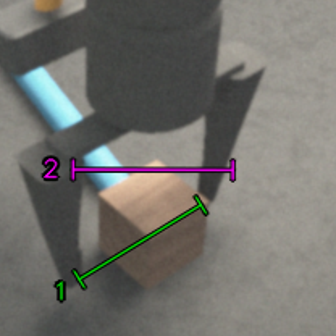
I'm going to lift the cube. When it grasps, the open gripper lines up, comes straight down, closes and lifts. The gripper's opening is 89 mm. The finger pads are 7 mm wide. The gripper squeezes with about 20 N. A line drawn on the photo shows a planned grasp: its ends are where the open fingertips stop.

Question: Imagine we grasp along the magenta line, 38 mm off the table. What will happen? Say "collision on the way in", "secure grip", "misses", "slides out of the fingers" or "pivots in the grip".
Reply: slides out of the fingers
